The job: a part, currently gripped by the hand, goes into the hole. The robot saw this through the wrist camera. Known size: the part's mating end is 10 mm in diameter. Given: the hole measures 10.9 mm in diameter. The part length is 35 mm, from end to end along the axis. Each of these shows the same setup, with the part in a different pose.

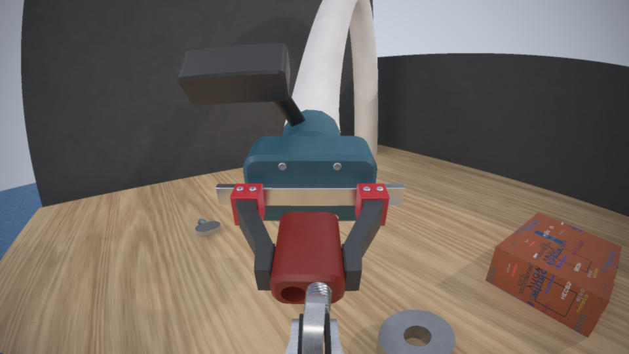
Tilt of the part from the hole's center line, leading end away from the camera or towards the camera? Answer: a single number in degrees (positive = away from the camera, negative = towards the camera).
10.0

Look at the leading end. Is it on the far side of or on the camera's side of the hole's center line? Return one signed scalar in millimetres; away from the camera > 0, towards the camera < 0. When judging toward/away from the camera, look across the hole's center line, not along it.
-7

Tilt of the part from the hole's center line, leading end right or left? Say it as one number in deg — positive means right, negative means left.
4.4

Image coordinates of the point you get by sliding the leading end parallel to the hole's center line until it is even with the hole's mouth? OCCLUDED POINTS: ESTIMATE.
[318, 284]

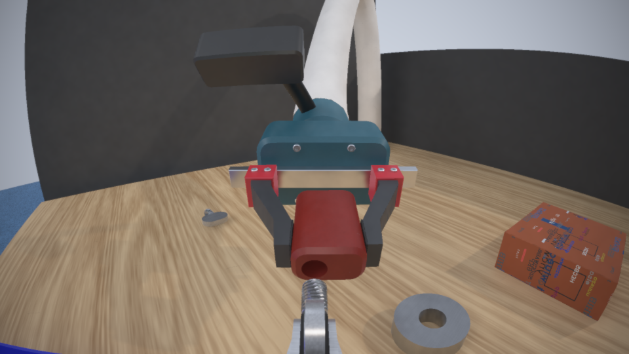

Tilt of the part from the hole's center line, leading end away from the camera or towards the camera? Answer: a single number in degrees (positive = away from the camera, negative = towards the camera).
0.0

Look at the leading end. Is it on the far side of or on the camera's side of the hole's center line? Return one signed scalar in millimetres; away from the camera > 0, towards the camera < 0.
0

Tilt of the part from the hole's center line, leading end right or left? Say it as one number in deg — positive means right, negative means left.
0.0

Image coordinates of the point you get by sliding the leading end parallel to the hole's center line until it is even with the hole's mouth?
[314, 269]

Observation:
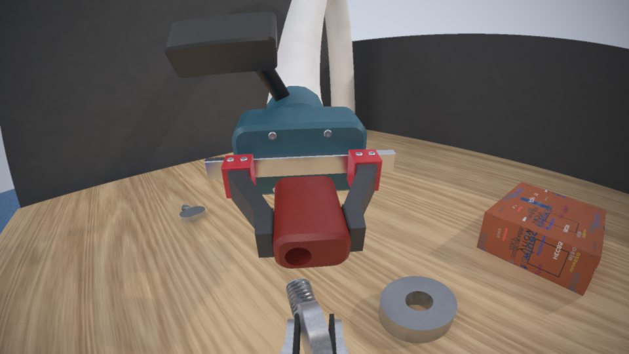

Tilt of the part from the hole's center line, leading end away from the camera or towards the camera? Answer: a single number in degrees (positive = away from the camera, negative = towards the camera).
-3.4

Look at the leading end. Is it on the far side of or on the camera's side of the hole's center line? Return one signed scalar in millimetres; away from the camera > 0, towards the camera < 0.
4

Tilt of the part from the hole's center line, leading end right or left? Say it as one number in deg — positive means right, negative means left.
-9.3

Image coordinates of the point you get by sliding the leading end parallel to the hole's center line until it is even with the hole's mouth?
[296, 263]

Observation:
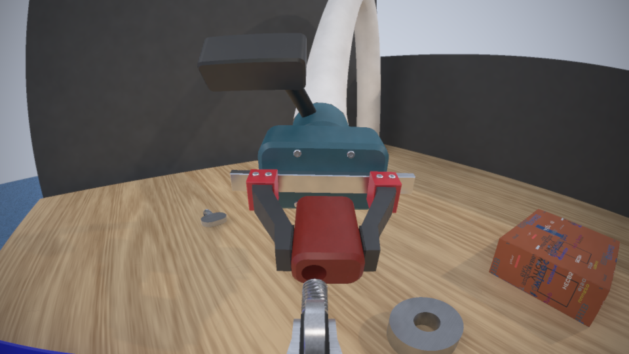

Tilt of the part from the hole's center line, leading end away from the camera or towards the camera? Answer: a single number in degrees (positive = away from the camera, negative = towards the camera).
0.2

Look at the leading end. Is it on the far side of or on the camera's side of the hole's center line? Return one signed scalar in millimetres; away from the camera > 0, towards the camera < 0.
-5

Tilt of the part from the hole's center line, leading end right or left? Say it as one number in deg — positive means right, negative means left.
0.4

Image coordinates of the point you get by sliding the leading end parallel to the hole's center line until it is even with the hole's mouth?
[314, 266]

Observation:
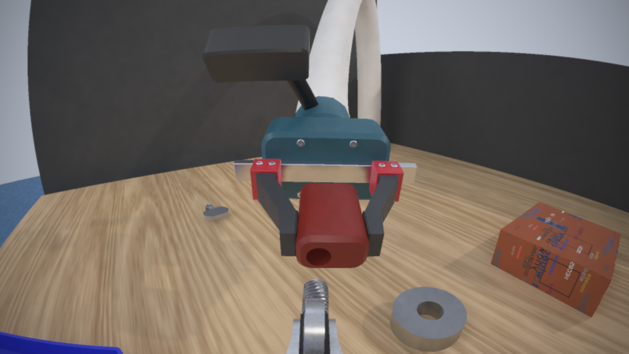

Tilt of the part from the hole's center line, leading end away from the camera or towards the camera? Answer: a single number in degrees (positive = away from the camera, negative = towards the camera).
0.5

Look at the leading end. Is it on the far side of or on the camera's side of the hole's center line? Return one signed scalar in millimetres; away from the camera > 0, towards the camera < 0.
1

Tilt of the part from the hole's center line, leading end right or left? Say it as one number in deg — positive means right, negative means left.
1.2

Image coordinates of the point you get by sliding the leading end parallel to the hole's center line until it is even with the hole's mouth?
[315, 258]

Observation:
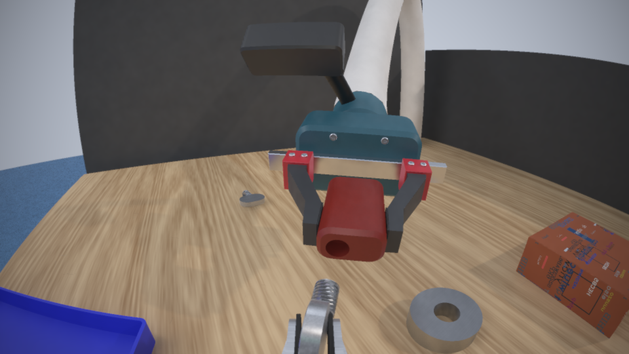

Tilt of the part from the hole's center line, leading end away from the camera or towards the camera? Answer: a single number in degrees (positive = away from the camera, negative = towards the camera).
-0.2

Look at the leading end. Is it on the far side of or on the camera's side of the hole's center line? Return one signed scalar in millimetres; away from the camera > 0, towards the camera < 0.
-1

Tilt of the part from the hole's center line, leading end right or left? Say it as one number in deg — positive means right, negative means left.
2.5

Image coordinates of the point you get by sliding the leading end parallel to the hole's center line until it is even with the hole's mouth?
[333, 246]

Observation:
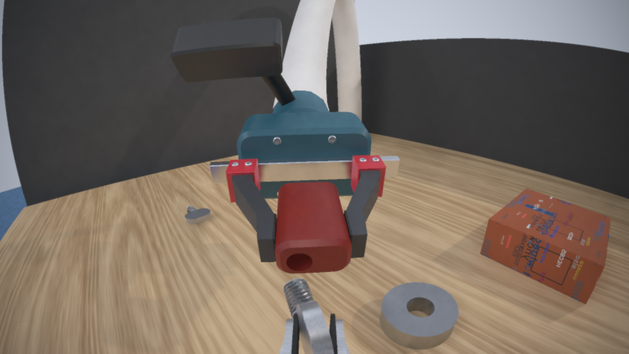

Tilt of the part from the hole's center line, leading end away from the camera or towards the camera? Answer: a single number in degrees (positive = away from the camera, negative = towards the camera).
-4.5

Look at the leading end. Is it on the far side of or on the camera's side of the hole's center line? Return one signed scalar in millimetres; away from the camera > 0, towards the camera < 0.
1

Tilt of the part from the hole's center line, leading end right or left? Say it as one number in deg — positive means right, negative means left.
-13.4

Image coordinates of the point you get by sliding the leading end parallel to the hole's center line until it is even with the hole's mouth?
[294, 264]

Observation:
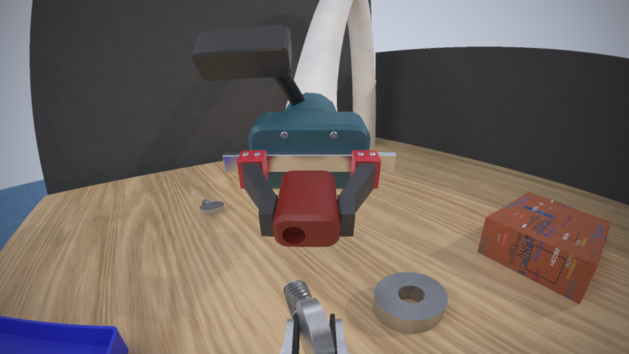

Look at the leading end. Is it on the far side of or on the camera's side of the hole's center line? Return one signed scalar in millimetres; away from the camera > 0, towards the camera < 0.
1

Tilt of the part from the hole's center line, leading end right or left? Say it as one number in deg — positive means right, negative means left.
-18.1

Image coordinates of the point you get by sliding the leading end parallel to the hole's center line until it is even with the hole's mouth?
[298, 237]
